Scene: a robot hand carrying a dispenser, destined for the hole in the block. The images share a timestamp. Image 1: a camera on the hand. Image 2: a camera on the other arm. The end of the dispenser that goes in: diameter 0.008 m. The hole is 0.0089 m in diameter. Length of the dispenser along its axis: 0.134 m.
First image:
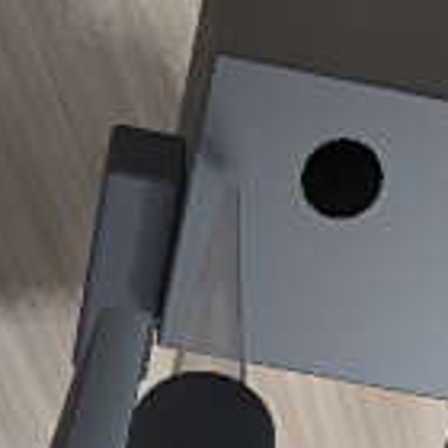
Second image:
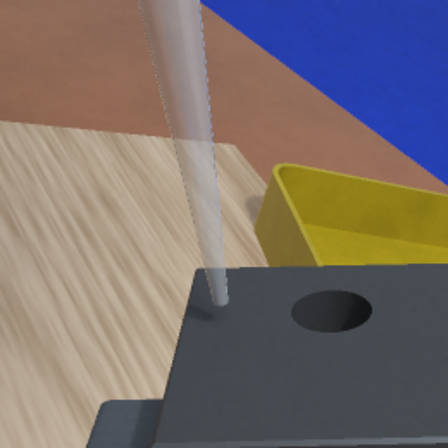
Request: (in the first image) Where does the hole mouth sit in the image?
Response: (342, 179)
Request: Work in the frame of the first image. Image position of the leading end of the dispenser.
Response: (232, 190)
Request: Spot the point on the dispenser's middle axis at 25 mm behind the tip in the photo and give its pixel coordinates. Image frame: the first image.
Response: (220, 288)
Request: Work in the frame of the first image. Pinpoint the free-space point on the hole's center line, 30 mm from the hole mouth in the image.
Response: (355, 286)
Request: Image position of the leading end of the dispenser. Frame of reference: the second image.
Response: (220, 301)
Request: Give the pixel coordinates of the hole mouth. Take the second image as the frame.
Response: (331, 310)
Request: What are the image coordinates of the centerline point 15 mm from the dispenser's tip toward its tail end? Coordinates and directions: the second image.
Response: (198, 171)
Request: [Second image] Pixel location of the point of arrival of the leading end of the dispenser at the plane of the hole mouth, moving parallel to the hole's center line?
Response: (223, 325)
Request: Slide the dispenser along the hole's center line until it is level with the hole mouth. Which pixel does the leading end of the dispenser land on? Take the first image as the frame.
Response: (232, 181)
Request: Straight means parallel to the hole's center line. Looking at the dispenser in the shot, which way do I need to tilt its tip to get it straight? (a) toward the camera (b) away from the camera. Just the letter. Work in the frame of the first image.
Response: b
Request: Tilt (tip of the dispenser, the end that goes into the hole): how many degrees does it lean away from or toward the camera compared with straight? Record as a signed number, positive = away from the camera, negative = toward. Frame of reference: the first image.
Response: -2°
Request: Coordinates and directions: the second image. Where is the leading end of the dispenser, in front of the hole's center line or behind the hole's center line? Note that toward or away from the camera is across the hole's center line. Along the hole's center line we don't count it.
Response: In front
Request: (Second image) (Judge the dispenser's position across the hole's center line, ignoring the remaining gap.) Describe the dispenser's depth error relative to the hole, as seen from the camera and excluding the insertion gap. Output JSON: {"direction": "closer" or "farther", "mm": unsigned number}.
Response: {"direction": "closer", "mm": 1}
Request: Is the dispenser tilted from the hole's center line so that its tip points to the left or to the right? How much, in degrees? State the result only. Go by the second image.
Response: 2 deg right
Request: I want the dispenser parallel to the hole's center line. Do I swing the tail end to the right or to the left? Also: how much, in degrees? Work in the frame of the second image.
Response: 2 deg right
